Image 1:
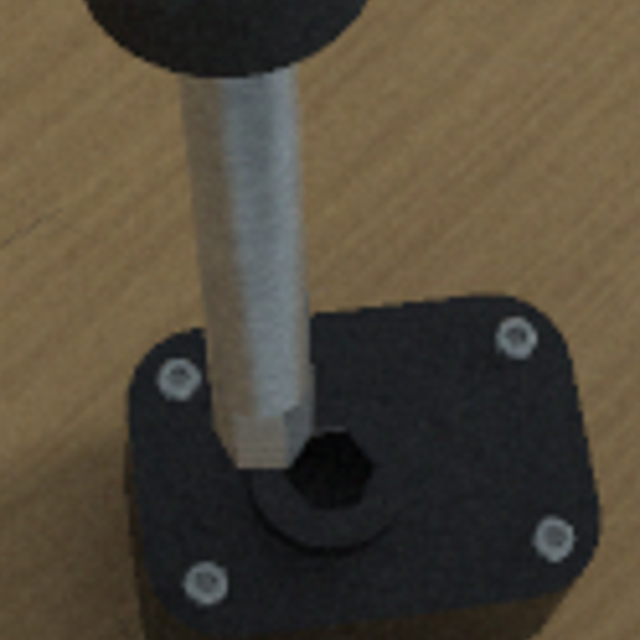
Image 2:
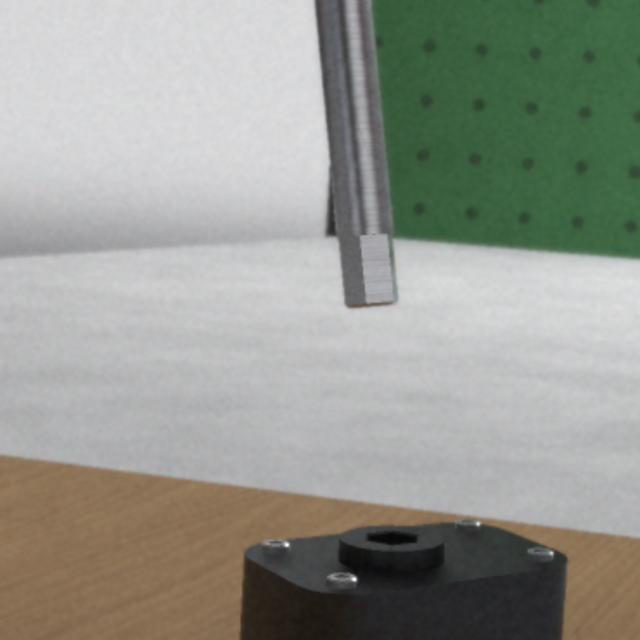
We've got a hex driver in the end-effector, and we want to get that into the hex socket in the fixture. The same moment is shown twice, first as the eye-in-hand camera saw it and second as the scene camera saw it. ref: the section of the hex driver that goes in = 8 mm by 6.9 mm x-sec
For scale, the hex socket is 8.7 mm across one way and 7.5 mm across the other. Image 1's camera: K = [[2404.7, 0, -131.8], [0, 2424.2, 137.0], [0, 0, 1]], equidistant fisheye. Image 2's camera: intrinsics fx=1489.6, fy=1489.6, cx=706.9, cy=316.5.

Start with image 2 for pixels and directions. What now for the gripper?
Tilt the hex driver's top 9° right and 7° toward the camera, pivoting on its leading end. Roll it 10° counterclockwise, as seen from its top. Move the hex driver 4.9 mm right and 11.7 mm away from the camera. Then slide it straight in.
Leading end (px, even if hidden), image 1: (264, 433)
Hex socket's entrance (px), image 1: (330, 468)
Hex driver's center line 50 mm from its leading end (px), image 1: (236, 61)
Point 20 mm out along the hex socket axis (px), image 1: (350, 398)
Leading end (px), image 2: (372, 306)
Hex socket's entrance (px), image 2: (392, 537)
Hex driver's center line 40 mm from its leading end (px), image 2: (345, 27)
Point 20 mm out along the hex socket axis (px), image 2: (400, 408)
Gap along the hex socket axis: 36.4 mm
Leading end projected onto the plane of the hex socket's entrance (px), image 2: (358, 556)
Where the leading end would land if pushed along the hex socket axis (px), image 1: (238, 557)

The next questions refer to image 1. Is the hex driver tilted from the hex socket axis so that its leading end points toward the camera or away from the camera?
Toward

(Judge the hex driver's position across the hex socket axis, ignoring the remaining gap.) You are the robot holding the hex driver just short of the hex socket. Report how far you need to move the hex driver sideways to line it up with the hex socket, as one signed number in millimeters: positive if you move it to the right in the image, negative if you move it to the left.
+6.5 mm

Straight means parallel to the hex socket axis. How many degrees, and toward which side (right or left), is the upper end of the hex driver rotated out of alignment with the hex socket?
8° to the left

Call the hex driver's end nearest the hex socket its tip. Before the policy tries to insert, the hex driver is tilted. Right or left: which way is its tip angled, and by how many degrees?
Right, 8 degrees
